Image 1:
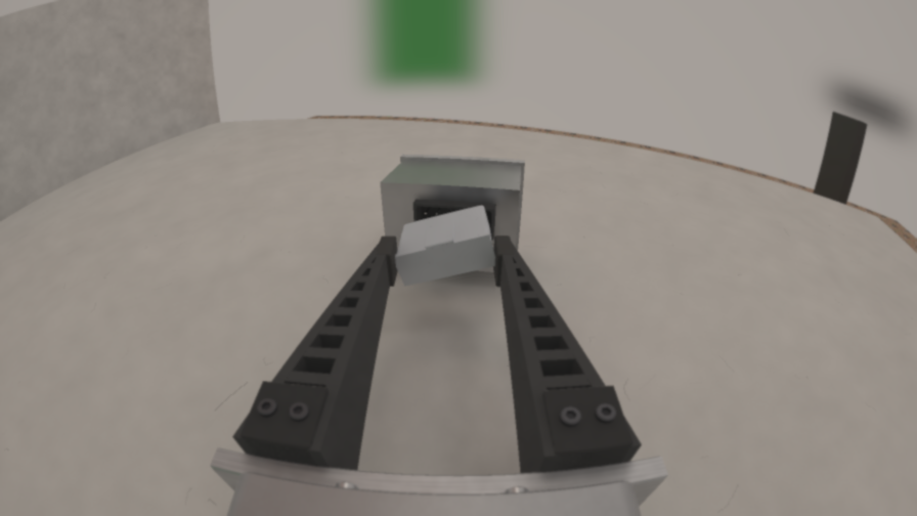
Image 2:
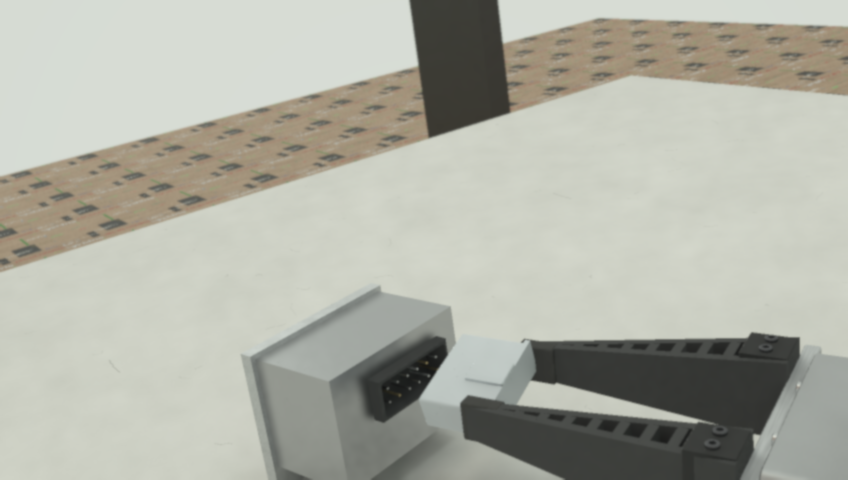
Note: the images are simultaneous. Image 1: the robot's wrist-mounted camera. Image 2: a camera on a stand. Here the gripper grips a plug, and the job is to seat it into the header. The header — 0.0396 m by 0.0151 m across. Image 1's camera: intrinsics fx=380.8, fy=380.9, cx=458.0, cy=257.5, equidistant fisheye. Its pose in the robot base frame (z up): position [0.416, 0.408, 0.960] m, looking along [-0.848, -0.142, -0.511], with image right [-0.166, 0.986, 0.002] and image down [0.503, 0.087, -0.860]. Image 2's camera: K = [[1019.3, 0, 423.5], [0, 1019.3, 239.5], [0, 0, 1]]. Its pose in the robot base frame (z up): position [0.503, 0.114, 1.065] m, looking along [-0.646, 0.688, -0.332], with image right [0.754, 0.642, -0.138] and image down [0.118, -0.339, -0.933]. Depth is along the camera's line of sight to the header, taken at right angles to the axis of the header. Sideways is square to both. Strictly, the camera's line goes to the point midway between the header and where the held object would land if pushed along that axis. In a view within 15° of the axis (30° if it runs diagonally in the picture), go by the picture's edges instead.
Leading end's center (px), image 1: (446, 227)
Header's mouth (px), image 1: (453, 221)
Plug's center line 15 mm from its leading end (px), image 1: (445, 243)
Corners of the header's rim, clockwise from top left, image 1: (415, 206), (492, 211), (490, 237), (416, 232)
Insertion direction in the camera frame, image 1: [0.17, -0.50, 0.85]
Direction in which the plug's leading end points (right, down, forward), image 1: [0.00, -0.53, 0.85]
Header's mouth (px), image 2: (416, 379)
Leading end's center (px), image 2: (445, 378)
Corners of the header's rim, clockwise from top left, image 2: (380, 384), (444, 342), (449, 375), (386, 418)
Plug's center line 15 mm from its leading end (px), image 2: (479, 384)
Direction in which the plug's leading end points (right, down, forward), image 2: [-0.85, -0.09, 0.51]
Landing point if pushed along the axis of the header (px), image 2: (414, 370)
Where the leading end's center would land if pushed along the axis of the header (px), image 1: (453, 214)

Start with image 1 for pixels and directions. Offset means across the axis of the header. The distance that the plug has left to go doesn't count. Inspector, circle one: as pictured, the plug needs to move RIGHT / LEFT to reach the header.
Right

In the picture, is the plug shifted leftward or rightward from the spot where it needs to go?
It's shifted leftward.

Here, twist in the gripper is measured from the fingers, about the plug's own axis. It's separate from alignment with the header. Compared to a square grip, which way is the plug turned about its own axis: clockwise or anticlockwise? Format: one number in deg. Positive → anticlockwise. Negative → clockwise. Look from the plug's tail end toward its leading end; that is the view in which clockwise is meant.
+15

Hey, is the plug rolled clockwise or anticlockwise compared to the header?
Anticlockwise

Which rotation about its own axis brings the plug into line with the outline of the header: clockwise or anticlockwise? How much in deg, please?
15° clockwise

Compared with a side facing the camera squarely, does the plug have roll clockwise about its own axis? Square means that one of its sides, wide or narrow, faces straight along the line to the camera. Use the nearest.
No

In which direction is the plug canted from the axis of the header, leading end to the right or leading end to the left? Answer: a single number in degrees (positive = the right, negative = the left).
-9

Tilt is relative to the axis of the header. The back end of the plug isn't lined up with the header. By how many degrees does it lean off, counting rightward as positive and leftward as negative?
+9°

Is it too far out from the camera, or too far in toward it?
Too far in toward the camera, 4 mm.

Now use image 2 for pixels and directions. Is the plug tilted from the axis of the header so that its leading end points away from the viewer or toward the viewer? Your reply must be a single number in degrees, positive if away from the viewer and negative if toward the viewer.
-9
